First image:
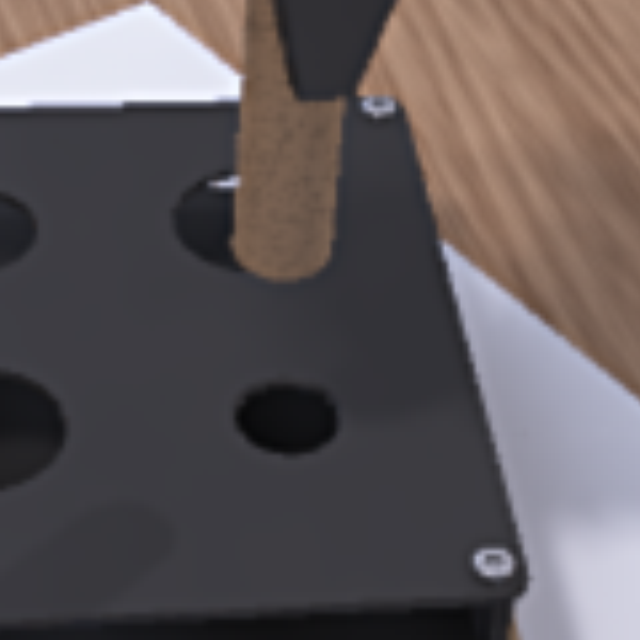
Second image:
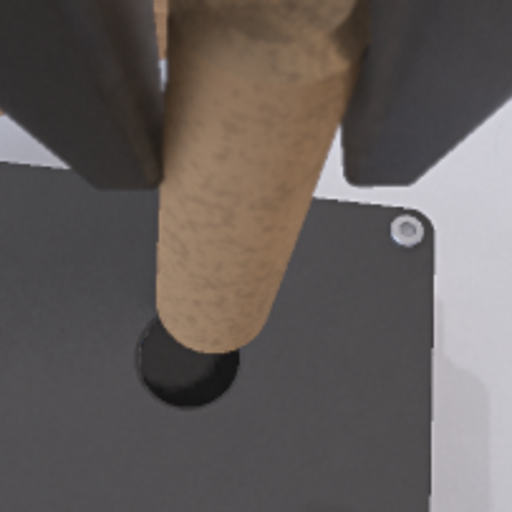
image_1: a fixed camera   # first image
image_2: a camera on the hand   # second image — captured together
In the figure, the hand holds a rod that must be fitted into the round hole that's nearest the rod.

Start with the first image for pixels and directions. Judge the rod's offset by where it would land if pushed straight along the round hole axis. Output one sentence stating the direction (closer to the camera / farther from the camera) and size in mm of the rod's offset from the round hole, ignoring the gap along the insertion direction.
The rod is 5.0 mm closer to the camera.
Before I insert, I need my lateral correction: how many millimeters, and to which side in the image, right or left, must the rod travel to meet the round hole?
2.8 mm, right
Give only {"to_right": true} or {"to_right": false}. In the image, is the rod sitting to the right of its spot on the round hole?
{"to_right": false}
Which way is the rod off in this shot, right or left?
It's off to the left.
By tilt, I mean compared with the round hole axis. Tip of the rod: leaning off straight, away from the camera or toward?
Away
